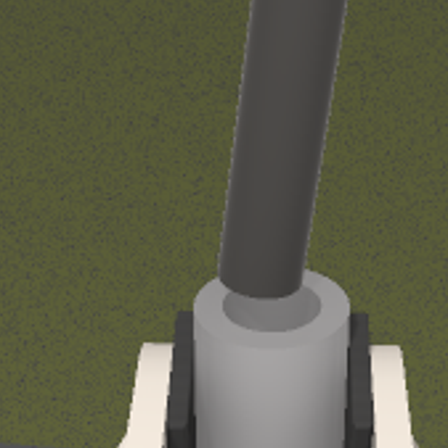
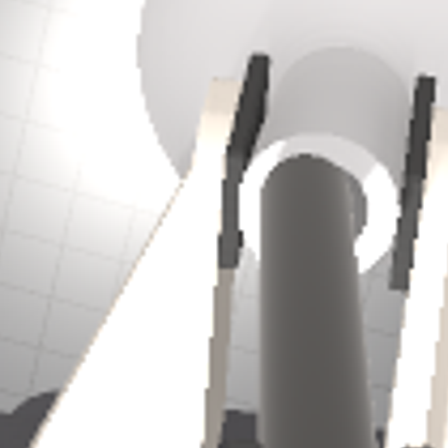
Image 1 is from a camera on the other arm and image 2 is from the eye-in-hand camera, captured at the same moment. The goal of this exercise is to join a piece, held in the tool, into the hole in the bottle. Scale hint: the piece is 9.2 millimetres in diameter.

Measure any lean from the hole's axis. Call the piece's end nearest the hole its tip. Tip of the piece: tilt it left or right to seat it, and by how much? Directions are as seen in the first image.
Right by 7°
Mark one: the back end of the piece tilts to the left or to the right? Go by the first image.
right
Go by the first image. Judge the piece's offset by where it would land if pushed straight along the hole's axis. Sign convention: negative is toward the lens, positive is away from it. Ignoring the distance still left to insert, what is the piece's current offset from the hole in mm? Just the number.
2
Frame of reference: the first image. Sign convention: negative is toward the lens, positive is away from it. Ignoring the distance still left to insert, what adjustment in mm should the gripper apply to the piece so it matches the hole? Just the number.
-2
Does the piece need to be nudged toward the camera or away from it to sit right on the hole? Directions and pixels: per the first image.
Toward it
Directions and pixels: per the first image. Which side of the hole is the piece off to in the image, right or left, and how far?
Left, 1 mm
